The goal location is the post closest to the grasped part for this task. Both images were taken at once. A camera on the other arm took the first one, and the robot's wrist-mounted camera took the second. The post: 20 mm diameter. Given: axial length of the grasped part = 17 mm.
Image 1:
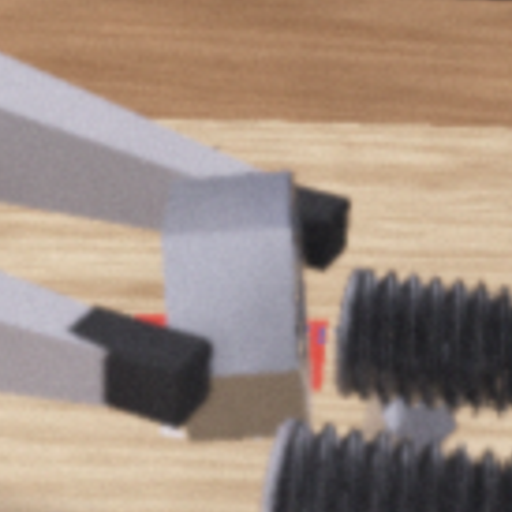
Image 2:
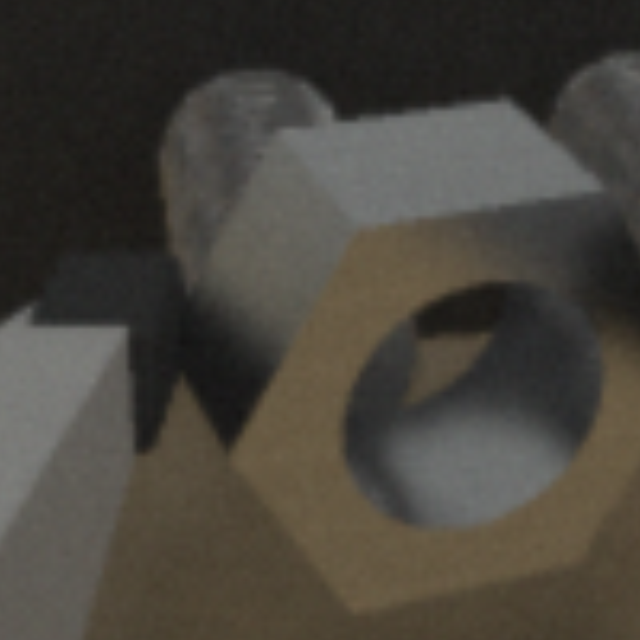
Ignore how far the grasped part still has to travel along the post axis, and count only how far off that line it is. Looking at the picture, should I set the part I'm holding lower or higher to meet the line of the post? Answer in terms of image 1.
lower

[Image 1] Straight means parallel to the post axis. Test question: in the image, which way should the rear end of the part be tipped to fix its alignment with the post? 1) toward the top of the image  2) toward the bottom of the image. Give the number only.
1

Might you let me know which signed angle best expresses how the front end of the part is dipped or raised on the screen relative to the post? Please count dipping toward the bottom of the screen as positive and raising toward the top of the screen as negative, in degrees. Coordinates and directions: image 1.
-11.0°

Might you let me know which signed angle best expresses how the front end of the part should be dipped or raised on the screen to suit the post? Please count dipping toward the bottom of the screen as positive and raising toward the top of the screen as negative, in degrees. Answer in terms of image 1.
+11.0°

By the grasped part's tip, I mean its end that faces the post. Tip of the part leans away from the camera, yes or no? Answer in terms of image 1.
Yes

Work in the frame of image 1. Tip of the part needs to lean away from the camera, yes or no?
No

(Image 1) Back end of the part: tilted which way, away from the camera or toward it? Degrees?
Toward the camera, 8.8°

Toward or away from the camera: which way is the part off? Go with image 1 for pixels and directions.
Toward the camera
